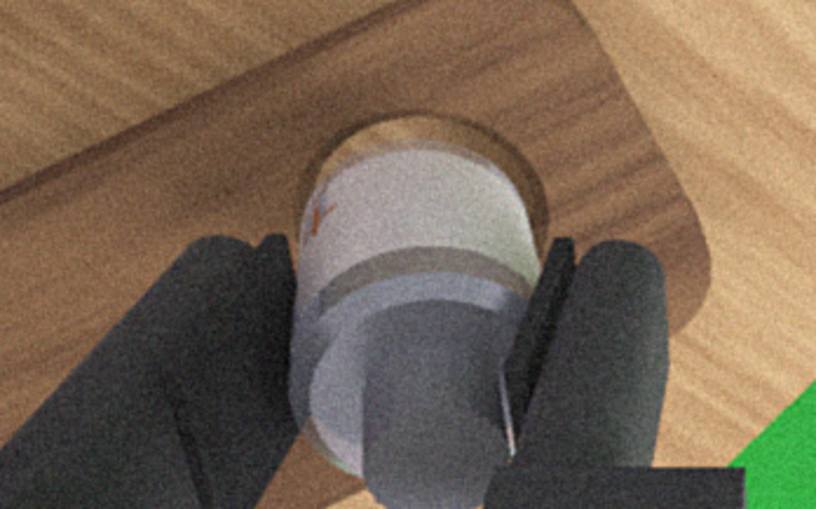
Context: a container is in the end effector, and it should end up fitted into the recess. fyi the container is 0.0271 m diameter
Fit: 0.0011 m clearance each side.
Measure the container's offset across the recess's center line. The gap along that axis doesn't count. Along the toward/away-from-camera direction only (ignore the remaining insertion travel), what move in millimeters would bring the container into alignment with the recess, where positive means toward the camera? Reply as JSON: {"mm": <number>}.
{"mm": -4.9}
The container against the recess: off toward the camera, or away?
toward the camera
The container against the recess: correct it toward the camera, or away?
away
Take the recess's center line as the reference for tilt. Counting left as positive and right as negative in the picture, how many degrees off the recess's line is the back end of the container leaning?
-4.6°
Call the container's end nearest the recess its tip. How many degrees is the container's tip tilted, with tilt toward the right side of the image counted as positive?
-4.6°
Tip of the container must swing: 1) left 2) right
2
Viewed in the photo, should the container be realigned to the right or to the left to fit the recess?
Right
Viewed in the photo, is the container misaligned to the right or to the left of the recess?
Left
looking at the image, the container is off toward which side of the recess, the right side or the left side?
the left side
